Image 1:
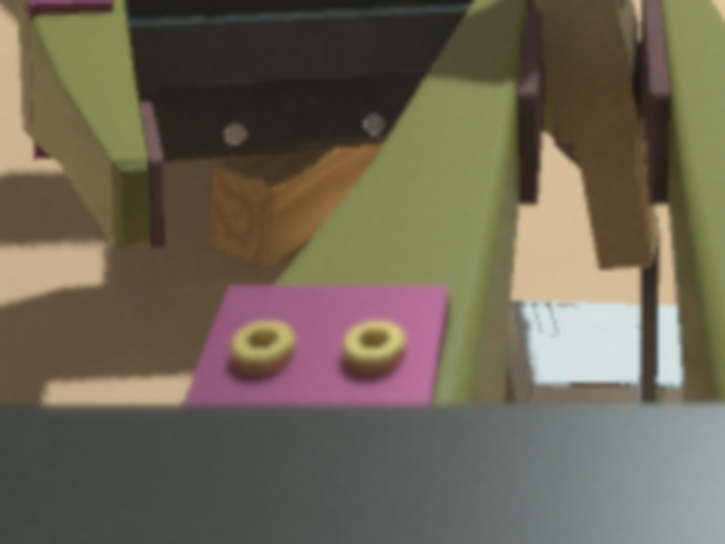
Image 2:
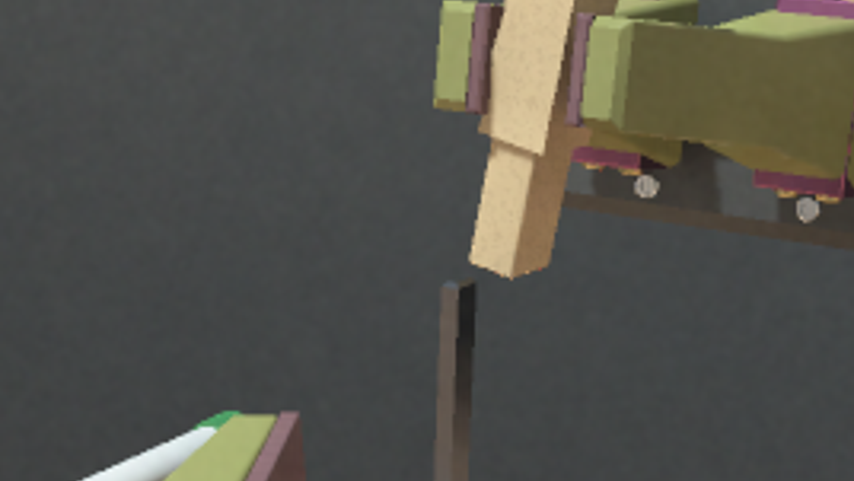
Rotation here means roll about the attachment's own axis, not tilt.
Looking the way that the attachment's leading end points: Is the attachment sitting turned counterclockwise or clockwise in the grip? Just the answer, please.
clockwise

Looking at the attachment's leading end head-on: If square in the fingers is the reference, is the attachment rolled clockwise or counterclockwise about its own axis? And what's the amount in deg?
8° counterclockwise

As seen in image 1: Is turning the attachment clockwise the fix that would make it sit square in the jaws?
no

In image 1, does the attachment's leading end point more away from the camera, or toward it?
away
